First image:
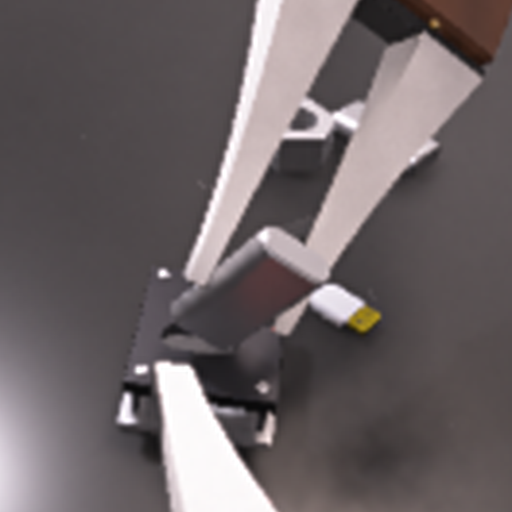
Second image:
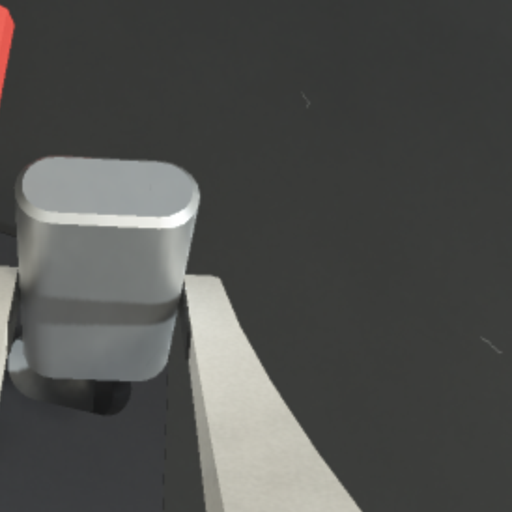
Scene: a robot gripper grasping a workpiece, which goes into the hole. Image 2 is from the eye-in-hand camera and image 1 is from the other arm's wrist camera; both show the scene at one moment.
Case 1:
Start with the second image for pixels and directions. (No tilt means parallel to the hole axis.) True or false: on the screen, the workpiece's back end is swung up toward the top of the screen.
True

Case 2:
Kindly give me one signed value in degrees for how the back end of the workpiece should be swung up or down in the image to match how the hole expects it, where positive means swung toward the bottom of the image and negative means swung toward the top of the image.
+23°

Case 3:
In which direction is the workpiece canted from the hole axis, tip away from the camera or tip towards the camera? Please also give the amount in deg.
24 degrees away

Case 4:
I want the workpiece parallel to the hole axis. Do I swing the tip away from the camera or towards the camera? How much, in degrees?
24 degrees towards

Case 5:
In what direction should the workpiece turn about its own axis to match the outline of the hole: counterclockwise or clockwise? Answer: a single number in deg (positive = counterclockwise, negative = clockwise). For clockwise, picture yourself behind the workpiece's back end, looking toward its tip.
1

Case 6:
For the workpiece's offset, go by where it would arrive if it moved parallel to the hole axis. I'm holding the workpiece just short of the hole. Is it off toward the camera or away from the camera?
It's off away from the camera.

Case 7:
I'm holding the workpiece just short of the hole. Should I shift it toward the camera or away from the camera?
I should shift it toward the camera.
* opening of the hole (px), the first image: (200, 338)
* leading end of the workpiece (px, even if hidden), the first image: (202, 326)
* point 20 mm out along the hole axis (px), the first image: (204, 299)
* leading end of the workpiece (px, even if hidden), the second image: (95, 352)
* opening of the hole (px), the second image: (71, 374)
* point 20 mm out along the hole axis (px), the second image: (127, 351)
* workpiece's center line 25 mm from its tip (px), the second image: (100, 288)
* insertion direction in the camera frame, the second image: [-0.57, 0.37, 0.73]
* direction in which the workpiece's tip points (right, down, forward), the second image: [-0.07, 0.61, 0.79]
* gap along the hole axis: 8.9 mm
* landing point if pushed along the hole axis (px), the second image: (72, 362)
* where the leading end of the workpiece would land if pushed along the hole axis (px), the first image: (200, 343)

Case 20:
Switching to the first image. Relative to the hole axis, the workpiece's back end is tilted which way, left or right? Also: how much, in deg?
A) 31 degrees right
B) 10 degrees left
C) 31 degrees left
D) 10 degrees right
A

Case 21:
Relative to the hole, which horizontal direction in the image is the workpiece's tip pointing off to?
Left
